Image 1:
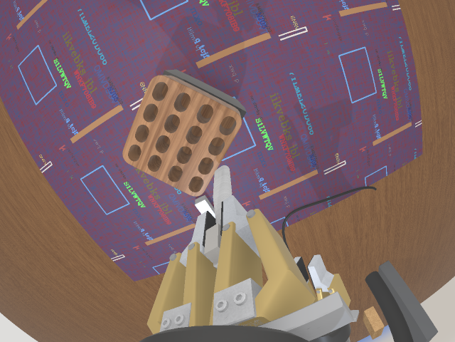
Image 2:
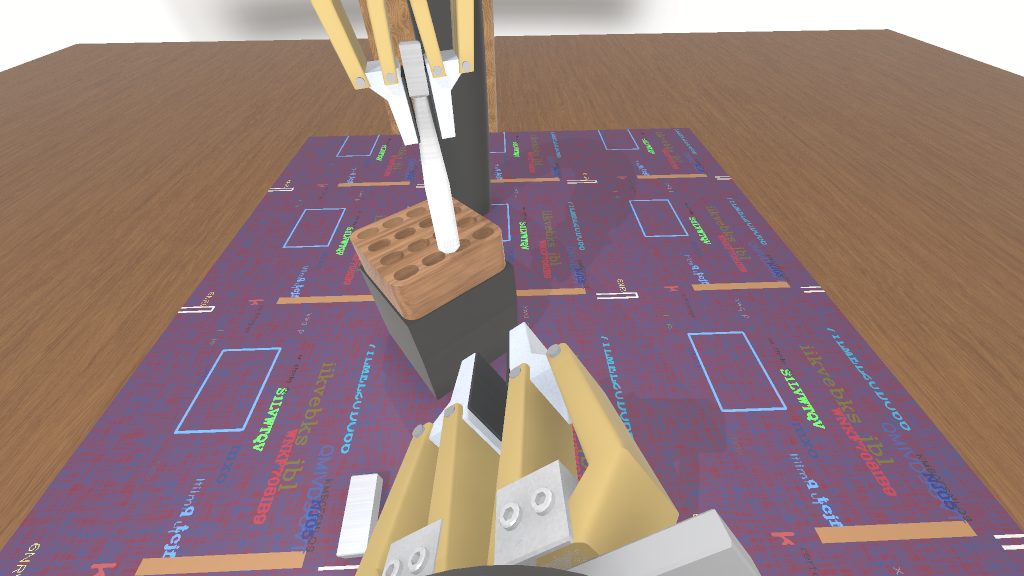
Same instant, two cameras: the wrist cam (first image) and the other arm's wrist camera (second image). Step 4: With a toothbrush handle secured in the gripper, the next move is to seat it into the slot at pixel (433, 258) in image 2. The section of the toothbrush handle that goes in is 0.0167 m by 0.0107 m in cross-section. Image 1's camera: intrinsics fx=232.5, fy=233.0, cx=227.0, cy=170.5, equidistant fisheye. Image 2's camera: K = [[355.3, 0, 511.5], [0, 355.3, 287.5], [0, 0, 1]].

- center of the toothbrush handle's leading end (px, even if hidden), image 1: [222, 170]
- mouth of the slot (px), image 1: [205, 166]
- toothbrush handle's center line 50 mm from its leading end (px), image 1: [222, 192]
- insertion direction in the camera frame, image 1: [0.02, -0.37, 0.93]
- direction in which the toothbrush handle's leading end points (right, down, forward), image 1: [-0.03, -0.37, 0.93]
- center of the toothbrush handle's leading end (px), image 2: [449, 250]
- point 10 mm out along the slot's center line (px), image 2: [430, 248]
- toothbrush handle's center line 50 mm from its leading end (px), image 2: [438, 192]
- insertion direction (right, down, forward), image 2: [0.09, 0.73, 0.68]
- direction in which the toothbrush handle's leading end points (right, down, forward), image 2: [0.04, 0.73, 0.69]
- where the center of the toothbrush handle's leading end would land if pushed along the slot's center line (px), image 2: [452, 262]
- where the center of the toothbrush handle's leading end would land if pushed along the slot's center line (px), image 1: [222, 166]

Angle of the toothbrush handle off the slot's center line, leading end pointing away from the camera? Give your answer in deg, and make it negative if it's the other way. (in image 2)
1.5

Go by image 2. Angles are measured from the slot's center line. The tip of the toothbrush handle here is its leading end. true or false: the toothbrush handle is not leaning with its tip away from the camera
false

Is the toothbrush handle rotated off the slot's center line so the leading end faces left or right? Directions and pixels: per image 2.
left

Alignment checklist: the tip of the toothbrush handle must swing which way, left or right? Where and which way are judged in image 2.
right

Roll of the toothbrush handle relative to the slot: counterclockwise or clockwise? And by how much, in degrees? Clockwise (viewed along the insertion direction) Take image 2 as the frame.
clockwise, 25.6°

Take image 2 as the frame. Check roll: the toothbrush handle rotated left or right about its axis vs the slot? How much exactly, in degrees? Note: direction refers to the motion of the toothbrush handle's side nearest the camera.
left, 25.6°

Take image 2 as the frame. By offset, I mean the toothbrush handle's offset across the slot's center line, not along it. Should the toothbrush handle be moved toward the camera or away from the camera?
away from the camera

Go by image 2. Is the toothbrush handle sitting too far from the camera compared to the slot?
No

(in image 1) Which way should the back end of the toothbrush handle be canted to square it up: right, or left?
It should be canted left.

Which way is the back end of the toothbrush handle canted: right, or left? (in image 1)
It's canted right.
